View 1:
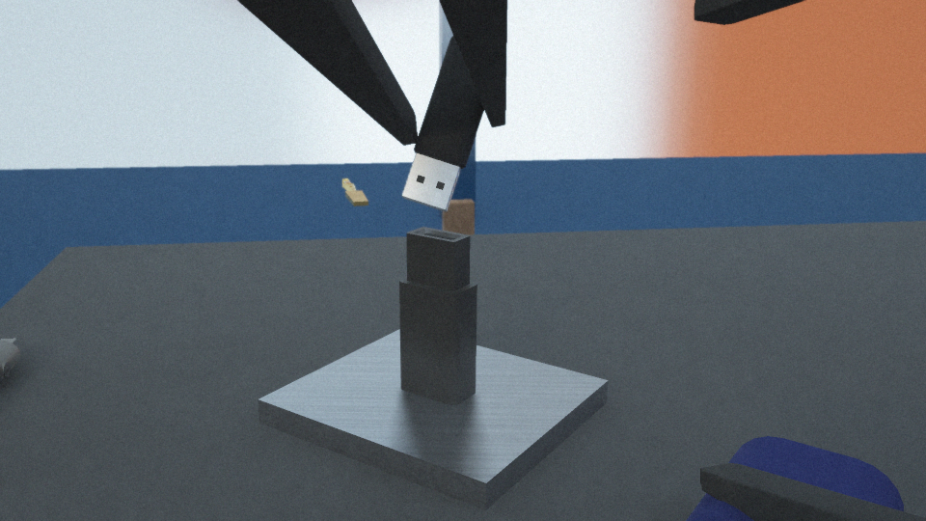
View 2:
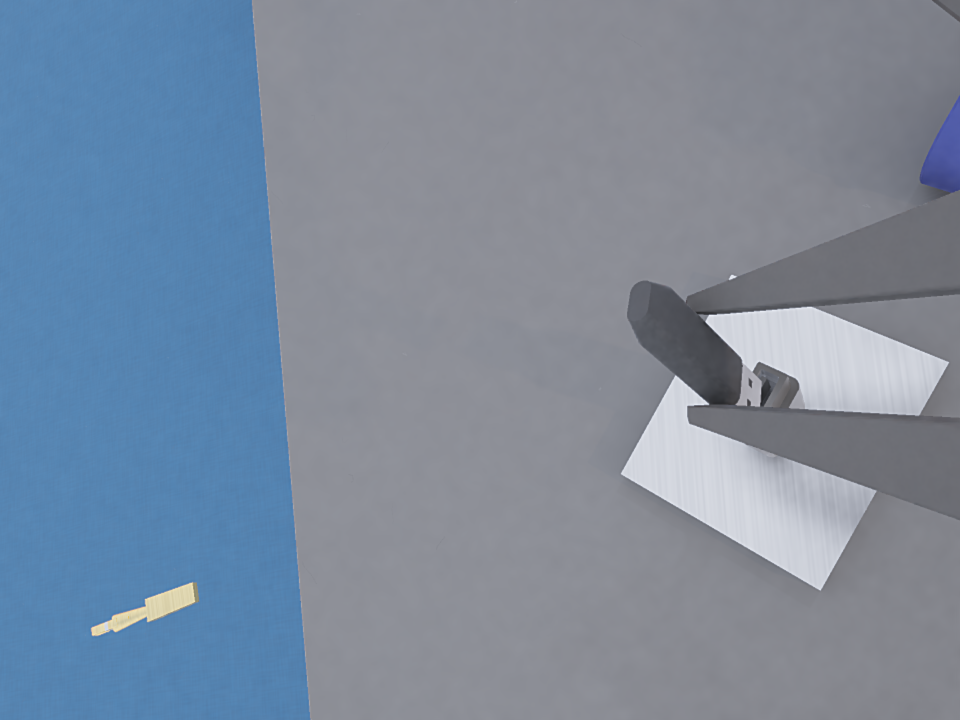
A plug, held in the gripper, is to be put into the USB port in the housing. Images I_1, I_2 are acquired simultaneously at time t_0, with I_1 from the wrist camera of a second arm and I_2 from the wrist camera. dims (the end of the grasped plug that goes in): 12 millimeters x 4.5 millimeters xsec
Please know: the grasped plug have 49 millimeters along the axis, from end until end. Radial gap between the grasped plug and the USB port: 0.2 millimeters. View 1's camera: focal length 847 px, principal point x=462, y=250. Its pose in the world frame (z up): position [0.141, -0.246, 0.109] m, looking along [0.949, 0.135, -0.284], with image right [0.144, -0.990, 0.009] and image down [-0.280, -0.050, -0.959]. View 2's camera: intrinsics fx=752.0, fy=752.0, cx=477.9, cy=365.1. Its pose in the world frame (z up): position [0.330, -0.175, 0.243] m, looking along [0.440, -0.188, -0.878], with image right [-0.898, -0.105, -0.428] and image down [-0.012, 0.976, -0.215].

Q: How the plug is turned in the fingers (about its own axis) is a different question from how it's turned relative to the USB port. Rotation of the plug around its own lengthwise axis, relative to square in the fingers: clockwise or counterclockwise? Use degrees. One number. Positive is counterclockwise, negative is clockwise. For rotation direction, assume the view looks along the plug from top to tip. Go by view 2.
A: 10
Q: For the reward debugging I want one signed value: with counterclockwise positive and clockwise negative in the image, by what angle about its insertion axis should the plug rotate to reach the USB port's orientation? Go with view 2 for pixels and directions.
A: -29°
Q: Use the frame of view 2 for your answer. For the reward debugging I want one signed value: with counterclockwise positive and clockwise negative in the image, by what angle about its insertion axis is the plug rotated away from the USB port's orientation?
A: 29°
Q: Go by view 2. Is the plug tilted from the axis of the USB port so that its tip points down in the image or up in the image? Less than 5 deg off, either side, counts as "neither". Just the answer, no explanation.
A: down
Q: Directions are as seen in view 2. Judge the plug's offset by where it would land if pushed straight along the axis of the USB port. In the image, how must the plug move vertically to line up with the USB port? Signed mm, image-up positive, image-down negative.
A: +3.7 mm
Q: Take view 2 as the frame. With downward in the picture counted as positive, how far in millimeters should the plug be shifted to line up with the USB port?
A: -3.7 mm
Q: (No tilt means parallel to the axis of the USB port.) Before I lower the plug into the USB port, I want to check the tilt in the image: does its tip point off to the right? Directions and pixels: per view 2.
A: Yes
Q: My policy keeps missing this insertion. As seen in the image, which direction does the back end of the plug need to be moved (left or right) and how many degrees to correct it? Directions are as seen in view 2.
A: Right, 18 degrees
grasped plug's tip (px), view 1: x=424, y=204
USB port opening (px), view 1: x=438, y=234
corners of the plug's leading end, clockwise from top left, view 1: x=401, y=196, x=445, y=210, x=446, y=212, x=403, y=198
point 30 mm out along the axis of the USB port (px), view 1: x=438, y=117
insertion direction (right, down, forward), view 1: [-0.01, 0.96, 0.28]
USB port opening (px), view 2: x=757, y=395
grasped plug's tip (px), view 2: x=751, y=405
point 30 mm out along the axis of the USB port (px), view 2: x=743, y=369
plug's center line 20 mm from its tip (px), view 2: x=710, y=366
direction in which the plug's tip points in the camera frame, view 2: [0.67, 0.45, 0.59]
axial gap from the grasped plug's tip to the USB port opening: 7.6 mm
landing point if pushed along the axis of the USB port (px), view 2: x=754, y=410
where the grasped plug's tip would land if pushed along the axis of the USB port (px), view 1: x=424, y=232
